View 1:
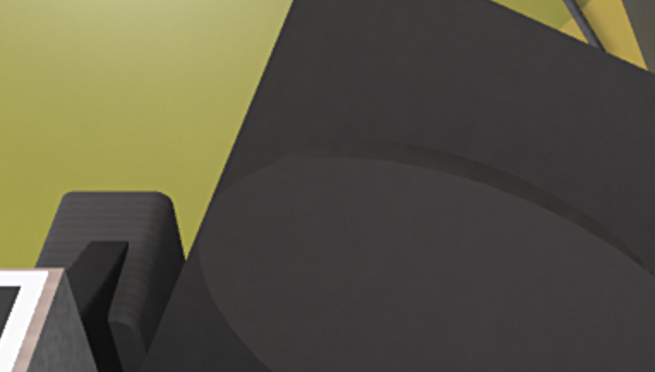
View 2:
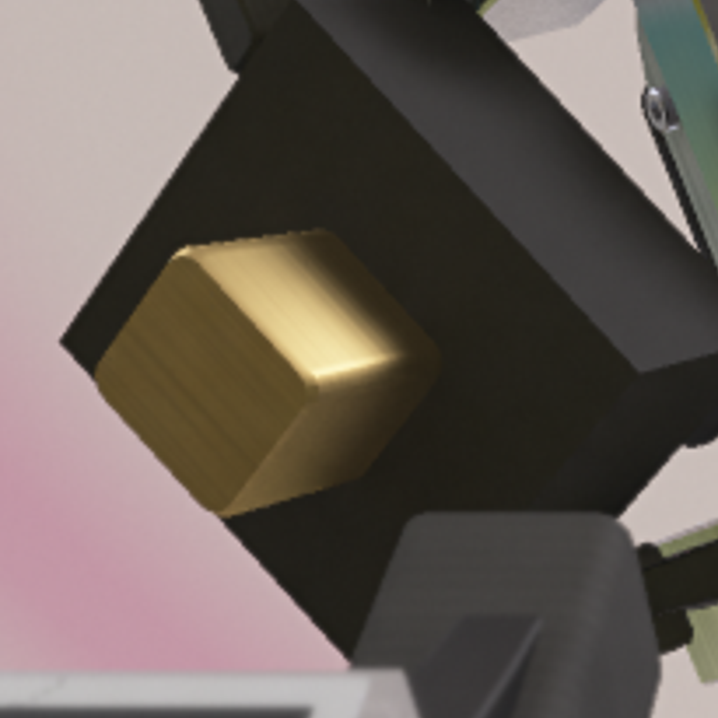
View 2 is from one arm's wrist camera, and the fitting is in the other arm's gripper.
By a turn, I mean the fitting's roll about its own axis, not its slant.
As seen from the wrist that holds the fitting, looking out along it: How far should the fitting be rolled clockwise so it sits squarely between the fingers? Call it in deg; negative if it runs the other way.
-24
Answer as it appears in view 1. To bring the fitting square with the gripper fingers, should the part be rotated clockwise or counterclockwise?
Counterclockwise
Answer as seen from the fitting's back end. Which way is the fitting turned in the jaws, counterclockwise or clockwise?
Clockwise
